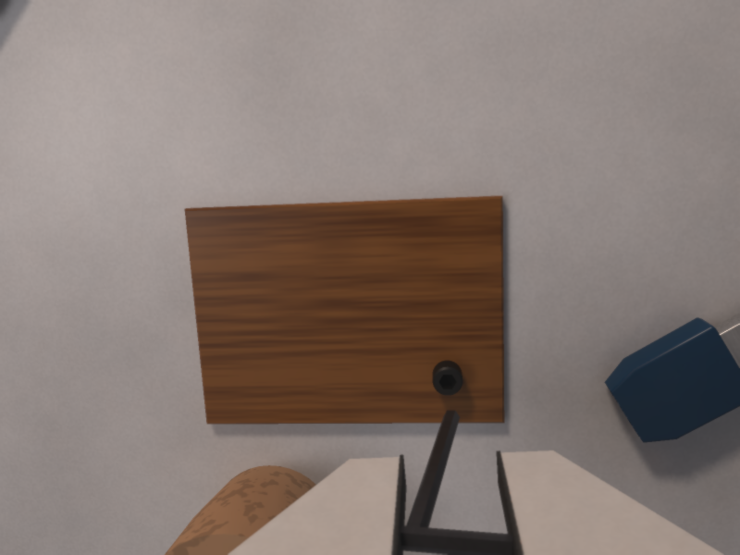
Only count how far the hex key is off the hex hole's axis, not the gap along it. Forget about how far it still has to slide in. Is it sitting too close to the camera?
No
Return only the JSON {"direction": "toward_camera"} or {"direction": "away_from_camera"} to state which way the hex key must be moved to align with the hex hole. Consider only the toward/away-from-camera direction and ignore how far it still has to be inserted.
{"direction": "toward_camera"}
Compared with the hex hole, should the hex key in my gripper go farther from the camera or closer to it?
It should go closer to the camera.
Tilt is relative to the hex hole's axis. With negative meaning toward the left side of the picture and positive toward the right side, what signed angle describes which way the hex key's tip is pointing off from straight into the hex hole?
+9.6°
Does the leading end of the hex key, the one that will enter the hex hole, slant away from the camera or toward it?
toward
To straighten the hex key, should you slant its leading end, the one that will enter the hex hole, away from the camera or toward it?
away
